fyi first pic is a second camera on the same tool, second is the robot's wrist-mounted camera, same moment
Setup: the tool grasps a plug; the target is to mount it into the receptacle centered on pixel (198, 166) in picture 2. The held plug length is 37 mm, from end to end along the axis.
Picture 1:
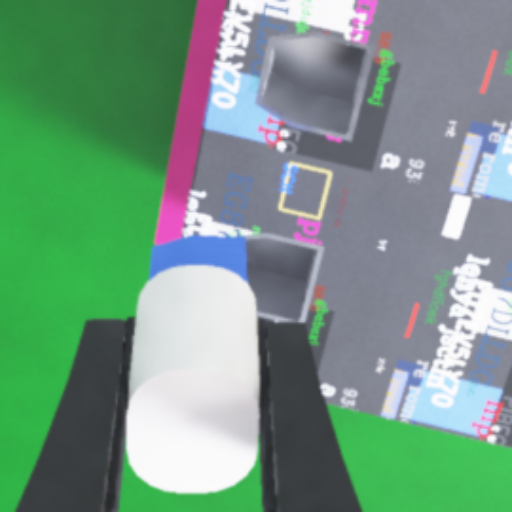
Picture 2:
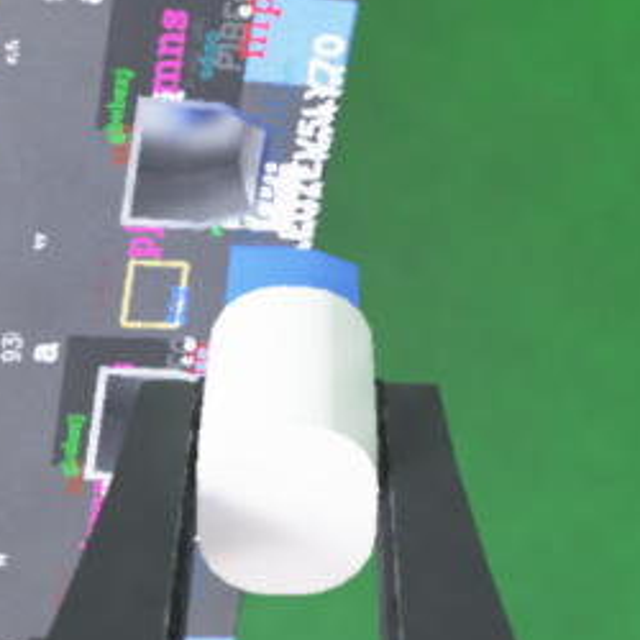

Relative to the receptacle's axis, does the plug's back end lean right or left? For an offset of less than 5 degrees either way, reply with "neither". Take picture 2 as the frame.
Left
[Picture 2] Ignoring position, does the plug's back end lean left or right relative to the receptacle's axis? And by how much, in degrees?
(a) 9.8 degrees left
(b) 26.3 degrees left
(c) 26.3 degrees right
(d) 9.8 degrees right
a
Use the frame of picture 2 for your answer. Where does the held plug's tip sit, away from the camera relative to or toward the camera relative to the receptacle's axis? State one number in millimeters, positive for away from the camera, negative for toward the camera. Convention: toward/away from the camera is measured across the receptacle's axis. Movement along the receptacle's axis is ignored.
12.2
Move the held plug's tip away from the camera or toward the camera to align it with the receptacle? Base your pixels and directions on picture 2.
Toward
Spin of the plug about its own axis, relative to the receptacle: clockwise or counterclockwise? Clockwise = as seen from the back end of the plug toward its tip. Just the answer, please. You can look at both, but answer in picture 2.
Counterclockwise
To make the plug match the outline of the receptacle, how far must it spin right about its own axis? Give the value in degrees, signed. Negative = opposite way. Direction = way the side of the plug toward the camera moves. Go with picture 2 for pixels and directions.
8.1
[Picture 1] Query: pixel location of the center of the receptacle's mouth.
(267, 276)
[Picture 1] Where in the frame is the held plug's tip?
(197, 275)
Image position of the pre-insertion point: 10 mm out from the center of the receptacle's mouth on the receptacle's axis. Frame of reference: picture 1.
(259, 309)
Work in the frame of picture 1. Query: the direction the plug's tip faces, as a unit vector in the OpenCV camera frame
[-0.05, -0.42, 0.91]
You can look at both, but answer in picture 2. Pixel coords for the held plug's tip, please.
(293, 302)
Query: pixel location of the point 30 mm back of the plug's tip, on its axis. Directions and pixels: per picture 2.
(288, 467)
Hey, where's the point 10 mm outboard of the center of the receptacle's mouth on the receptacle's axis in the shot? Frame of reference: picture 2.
(206, 205)
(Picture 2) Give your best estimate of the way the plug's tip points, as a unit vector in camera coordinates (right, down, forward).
[-0.05, -0.42, 0.91]
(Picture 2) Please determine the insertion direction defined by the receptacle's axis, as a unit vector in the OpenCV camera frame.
[-0.22, -0.40, 0.89]
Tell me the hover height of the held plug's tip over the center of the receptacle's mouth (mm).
16.5 mm
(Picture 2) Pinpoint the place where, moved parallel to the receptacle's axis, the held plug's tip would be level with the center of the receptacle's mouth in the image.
(273, 232)
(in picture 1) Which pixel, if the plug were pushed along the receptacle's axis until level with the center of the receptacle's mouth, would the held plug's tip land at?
(215, 221)
